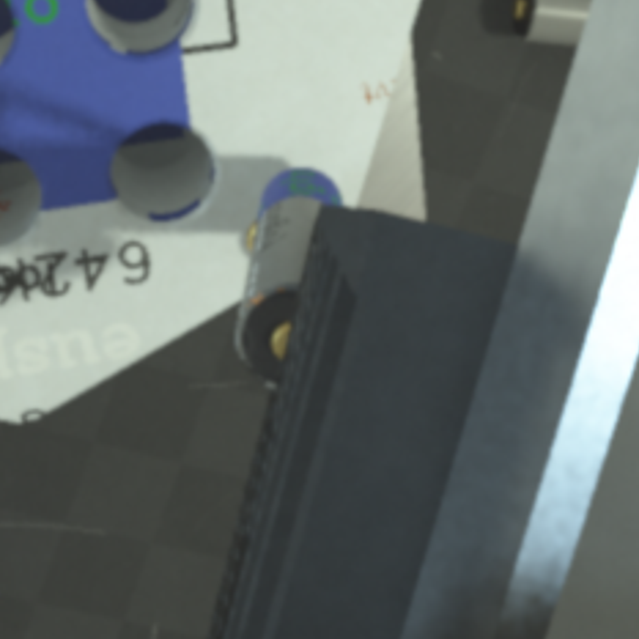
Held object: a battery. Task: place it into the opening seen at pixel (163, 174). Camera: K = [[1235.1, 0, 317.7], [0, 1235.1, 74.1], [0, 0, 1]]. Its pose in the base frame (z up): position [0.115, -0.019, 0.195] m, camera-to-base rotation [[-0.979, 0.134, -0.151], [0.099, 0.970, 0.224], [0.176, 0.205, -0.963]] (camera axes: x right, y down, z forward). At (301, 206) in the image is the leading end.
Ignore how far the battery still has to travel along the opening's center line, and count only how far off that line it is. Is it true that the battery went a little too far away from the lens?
Yes
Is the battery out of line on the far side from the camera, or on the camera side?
On the far side from the camera, 8.6 mm.
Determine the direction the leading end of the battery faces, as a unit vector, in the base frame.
[-0.17, 0.06, -0.98]
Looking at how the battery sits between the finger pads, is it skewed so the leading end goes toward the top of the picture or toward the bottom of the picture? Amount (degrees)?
0°
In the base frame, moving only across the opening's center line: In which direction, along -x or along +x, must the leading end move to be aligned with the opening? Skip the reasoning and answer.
+x
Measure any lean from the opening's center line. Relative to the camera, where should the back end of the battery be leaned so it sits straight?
Away from the camera
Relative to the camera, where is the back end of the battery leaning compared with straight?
Toward the camera
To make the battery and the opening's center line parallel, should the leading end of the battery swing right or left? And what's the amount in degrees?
left, 9°
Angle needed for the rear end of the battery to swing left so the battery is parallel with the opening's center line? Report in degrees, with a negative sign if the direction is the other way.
-9
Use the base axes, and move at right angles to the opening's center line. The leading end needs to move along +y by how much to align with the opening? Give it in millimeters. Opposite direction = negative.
-5.1
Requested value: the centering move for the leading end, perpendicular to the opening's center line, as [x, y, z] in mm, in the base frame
[16.4, -5.1, 0.0]
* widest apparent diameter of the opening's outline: 105 px
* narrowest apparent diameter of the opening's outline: 99 px
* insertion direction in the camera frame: [-0.18, -0.20, 0.96]
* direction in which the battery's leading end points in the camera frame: [0.00, -0.17, 0.99]
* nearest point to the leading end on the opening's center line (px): (165, 187)
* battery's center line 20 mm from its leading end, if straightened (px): (331, 262)
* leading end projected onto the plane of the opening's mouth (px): (294, 193)
